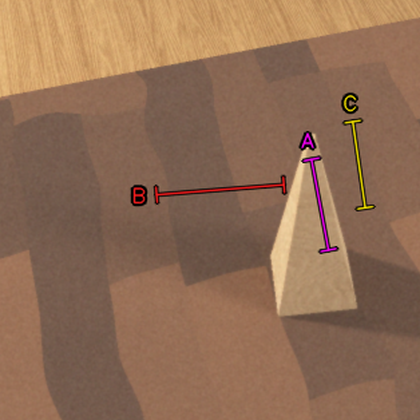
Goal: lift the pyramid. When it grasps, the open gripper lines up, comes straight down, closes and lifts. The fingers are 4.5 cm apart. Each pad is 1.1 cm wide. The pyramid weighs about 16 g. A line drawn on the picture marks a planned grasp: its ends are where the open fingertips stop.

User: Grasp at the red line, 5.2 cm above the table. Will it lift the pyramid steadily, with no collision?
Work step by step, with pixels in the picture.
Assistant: Open fingertips: (156, 194) and (283, 184)
Way in: a finger hits the pyramid at (308, 134).
Answer: No
